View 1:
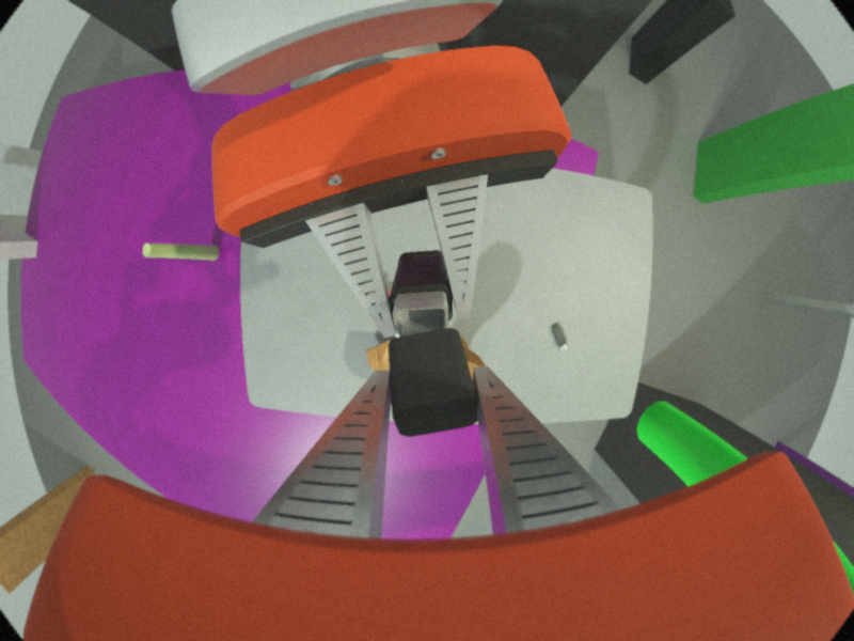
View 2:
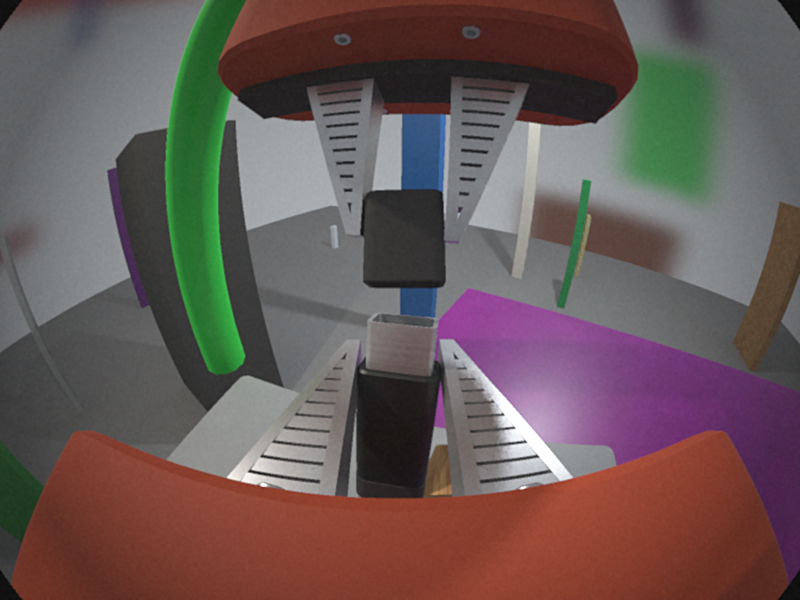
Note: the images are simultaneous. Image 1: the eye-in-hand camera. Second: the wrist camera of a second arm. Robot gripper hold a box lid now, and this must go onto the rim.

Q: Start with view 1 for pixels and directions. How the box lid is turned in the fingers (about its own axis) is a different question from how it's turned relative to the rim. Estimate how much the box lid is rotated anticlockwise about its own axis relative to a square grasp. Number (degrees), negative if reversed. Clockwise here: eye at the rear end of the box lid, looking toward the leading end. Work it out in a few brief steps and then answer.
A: Across its leading end, its midline runs from (390, 355) to (460, 342)
Square in the fingers, that would run from (390, 352) to (460, 345)
So it's rolled about 6° anticlockwise
Answer: 6

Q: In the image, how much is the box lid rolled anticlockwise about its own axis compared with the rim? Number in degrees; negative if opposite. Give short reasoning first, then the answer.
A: Across its leading end, its midline runs from (390, 355) to (460, 342)
Matched to the rim, that would run from (390, 353) to (460, 344)
So it's rolled about 5° anticlockwise
Answer: 5

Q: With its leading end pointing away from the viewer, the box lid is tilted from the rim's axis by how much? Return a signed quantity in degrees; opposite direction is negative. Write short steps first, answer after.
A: If it were straight, the box lid would be seen about 32° from end-on
It's seen about 47° from end-on
Its rear end leans 47 - 32 = 15° away from the viewer, so its leading end points toward the viewer
Answer: -15

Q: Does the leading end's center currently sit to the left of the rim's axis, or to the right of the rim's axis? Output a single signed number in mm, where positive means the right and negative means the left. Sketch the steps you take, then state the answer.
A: Leading end at (425, 349), rim at (421, 323)
Gap along the axis ≈ 8.8 mm
Pushed straight on, it lands at (425, 335)
Its miss has a component of 4.3 px to the right
Scale that way ≈ 3.01 px/mm
Offset = 4.3 / 3.01 = 1.4 mm
Answer: 1.4

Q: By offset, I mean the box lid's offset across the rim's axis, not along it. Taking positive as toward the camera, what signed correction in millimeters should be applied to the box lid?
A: +4.4 mm

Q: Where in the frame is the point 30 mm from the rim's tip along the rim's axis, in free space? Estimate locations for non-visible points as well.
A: (420, 379)

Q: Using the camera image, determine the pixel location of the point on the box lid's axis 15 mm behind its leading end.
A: (431, 387)

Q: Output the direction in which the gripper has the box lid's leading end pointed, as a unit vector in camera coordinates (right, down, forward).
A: [-0.12, -0.66, 0.74]

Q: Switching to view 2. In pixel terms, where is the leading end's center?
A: (404, 285)

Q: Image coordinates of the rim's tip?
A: (404, 319)

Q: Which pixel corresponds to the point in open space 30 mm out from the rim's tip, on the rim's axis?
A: (412, 206)

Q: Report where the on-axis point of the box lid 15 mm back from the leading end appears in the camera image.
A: (405, 233)

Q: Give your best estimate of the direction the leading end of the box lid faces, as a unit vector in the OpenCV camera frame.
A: [-0.01, 1.00, -0.09]

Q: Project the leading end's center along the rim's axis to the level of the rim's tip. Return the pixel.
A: (402, 315)

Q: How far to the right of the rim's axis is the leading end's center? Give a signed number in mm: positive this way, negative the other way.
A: -0.5

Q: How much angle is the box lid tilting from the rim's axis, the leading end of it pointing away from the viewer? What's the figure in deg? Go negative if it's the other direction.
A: -16

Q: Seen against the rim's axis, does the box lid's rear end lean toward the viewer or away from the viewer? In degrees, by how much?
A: 16 deg away
